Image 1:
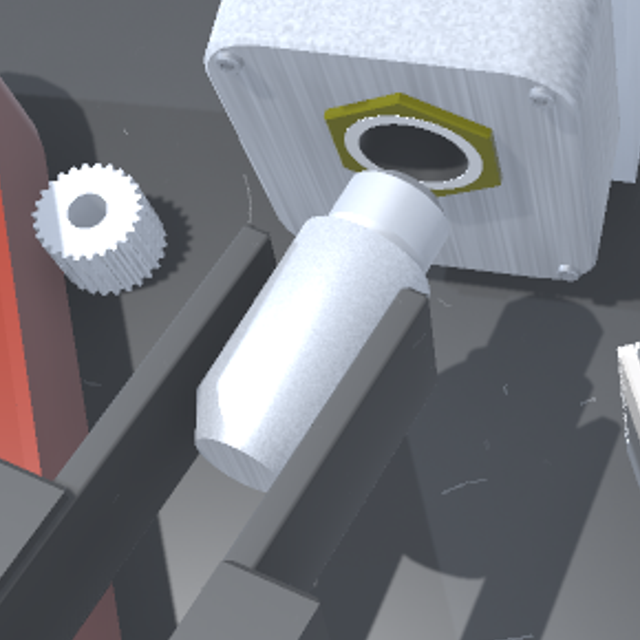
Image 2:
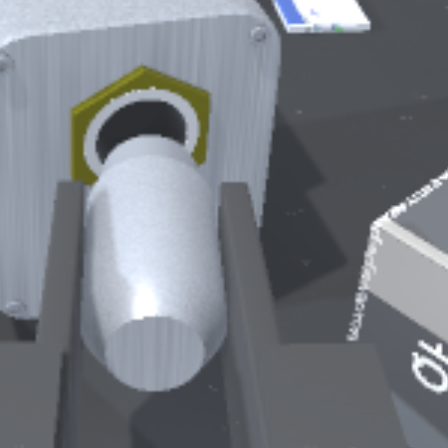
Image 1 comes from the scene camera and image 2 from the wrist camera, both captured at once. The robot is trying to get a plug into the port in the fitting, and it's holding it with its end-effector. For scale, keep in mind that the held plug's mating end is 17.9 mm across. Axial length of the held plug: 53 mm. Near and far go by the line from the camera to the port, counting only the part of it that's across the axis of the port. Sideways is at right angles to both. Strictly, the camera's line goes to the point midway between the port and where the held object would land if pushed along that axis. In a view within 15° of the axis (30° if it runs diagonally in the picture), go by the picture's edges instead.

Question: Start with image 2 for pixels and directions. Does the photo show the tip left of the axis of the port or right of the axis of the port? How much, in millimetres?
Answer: left, 1.1 mm

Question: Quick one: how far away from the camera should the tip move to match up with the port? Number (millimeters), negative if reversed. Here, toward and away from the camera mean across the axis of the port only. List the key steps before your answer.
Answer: Image 2: tip at (149, 170), port at (141, 139)
Image 1: tip at (407, 195), port at (413, 153)
Let g be the gap along the axis, d the offset away from image 2's camera, and s the offset to the right in image 2
s ≈ -1.1 mm
In image 2 it looks 5.8 mm out along the axis: 0.62 g + 0.78 d = 5.8
In image 1 it looks 6.8 mm out along the axis: 0.88 g + 0.38 d - 0.29 s = 6.8
Solving: g = 6.3 mm, d = 2.4 mm
Answer: -2.4

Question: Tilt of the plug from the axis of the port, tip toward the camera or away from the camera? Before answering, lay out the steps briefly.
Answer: Tip at (149, 170)
50 mm back along its center line: (154, 341)
If it were straight, that would be at (237, 359)
The difference has a component of 41.2 px toward the camera
At about 4.24 px/mm, that's 41.2 / 4.24 = 9.7 mm
Its rear end leans asin(9.7 / 50) = 11° that way, so its tip points away from the camera
Answer: away
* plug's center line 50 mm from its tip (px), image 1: (250, 449)
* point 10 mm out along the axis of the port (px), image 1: (401, 207)
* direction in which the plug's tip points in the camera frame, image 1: [0.41, -0.80, 0.45]
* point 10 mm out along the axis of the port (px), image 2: (156, 170)
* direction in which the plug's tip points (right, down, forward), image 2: [0.00, -0.47, 0.88]
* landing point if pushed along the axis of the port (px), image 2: (140, 151)
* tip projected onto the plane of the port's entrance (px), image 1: (415, 162)
